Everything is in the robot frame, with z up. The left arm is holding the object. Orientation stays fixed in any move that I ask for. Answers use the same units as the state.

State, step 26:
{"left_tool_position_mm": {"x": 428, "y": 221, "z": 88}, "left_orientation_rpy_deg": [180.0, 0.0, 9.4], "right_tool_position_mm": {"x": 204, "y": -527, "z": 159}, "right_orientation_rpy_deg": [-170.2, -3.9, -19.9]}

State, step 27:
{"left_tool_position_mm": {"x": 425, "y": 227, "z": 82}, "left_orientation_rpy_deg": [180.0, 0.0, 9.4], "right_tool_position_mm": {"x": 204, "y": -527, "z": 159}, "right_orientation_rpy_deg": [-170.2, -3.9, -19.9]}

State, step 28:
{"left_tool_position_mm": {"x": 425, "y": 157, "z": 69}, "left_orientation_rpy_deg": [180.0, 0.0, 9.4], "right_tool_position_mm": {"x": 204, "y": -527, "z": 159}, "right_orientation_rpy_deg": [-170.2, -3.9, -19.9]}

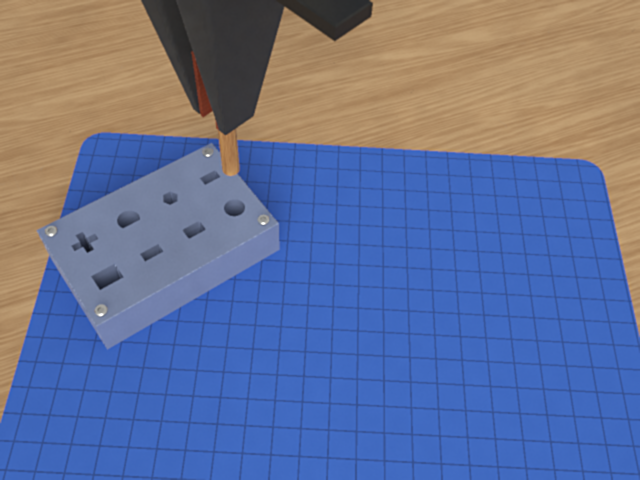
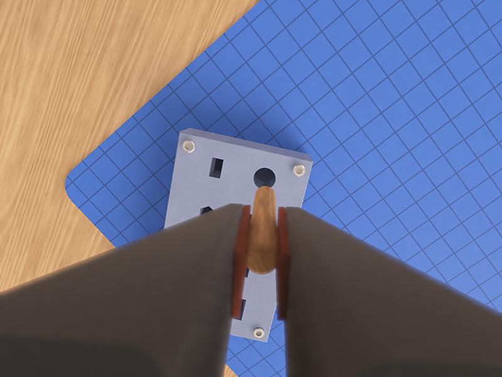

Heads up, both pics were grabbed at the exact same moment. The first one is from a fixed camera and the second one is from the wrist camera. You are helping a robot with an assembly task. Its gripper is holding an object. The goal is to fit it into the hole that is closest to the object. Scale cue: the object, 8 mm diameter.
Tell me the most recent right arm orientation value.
[-170.2, -3.9, -19.9]
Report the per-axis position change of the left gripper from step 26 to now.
{"x": -3, "y": -64, "z": -19}
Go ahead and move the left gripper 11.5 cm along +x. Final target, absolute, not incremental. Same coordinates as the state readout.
{"x": 540, "y": 157, "z": 69}
